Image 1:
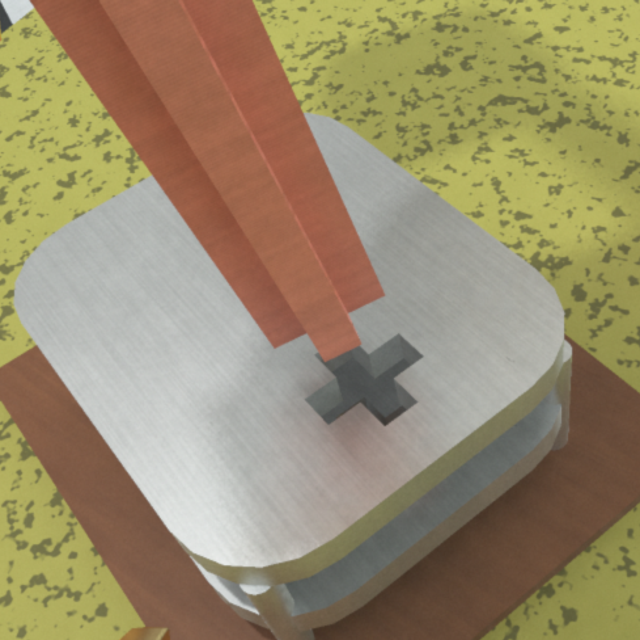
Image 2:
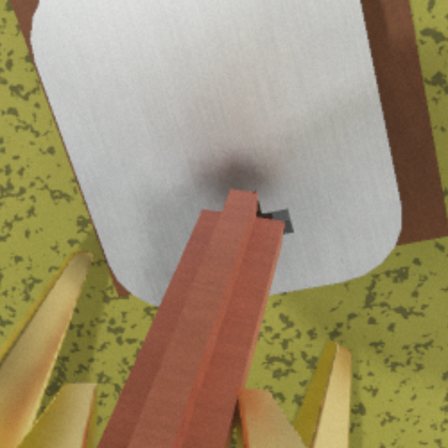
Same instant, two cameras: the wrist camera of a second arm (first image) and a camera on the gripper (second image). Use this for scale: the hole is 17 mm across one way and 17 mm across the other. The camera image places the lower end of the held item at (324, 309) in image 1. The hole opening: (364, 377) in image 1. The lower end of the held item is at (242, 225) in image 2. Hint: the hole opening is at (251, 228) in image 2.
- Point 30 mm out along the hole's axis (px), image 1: (322, 222)
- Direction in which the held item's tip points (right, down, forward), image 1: [0.23, 0.47, 0.85]
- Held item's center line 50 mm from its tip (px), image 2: (181, 399)
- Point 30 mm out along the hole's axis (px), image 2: (248, 309)
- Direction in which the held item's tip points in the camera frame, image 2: [0.26, -0.45, 0.85]
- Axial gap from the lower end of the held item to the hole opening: 10 mm
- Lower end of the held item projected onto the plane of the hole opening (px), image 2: (243, 203)
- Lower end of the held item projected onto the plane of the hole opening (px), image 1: (338, 353)

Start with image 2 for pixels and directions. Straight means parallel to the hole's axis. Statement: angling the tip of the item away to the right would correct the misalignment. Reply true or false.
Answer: false

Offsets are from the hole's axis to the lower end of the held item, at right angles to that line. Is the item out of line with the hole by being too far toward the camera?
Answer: Yes

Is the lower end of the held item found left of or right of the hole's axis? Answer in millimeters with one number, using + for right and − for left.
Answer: -2

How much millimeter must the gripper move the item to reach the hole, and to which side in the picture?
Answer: 2 mm to the right

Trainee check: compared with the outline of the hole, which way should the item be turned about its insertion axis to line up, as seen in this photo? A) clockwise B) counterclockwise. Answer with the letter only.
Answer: B

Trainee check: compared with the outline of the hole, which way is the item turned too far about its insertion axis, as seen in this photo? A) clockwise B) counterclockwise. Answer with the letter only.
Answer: A

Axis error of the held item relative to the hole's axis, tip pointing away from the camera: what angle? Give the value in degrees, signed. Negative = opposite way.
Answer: -3.2

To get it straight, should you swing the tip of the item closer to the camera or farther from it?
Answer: farther

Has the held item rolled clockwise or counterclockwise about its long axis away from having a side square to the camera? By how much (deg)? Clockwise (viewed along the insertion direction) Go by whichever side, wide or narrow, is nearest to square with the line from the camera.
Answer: Counterclockwise, 12.9°
